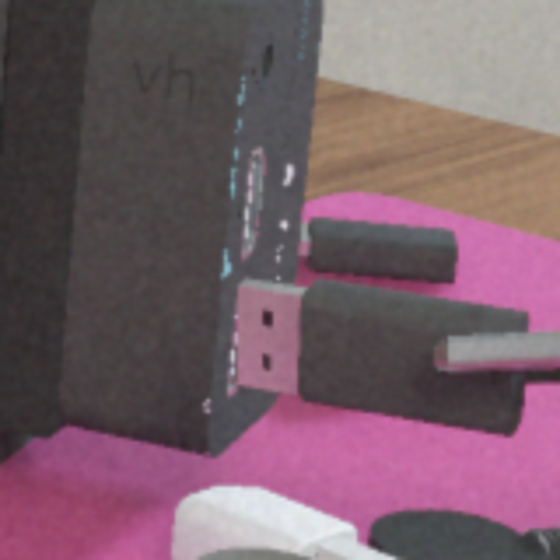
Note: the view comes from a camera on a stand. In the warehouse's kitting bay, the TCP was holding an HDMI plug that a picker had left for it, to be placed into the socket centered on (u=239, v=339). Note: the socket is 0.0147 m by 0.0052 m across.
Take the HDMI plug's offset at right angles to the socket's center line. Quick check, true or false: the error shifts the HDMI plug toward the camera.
True
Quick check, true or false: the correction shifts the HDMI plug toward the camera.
False
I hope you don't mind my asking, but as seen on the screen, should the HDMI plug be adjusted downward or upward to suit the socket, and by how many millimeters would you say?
Downward, 1.5 mm
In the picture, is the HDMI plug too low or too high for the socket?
It's too high in the picture.
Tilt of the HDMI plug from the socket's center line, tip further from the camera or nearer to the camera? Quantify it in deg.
1° further
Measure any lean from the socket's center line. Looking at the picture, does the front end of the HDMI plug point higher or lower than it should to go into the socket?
lower
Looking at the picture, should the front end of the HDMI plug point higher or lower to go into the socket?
higher
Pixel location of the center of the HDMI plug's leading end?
(242, 328)
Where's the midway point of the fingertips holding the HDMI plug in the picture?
(452, 364)
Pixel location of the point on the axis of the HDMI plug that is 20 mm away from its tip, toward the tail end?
(389, 353)
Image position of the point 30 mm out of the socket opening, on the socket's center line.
(439, 380)
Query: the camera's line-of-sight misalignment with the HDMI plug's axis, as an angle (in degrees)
72
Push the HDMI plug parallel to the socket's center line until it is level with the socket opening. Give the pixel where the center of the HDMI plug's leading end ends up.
(158, 312)
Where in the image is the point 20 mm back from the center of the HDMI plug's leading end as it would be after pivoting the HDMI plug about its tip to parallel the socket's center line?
(389, 358)
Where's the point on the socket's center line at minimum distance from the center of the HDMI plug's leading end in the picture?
(316, 355)
